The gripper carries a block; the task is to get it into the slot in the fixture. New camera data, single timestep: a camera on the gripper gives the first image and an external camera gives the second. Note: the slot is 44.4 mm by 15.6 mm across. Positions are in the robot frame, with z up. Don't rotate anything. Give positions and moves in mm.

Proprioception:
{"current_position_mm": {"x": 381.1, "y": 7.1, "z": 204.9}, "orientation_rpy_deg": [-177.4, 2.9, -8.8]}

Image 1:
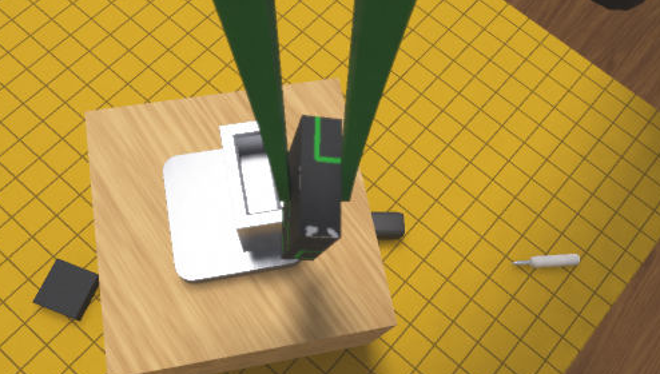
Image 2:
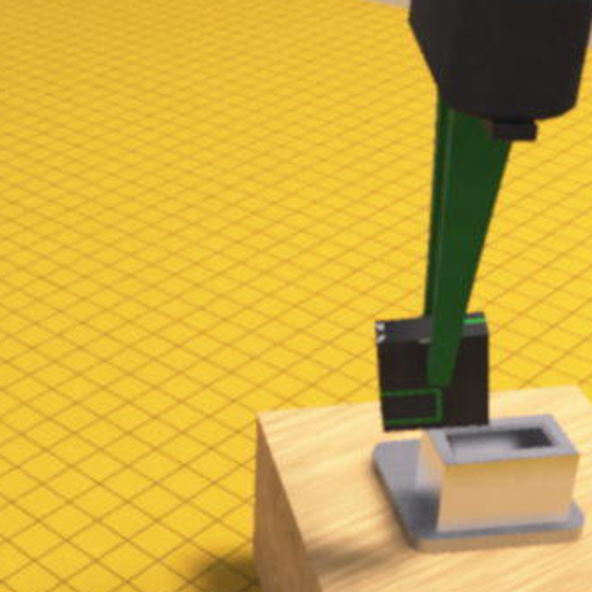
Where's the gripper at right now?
{"x": 381.1, "y": 7.1, "z": 204.9}
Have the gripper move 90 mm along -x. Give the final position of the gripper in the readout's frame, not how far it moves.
{"x": 291.1, "y": 7.1, "z": 204.9}
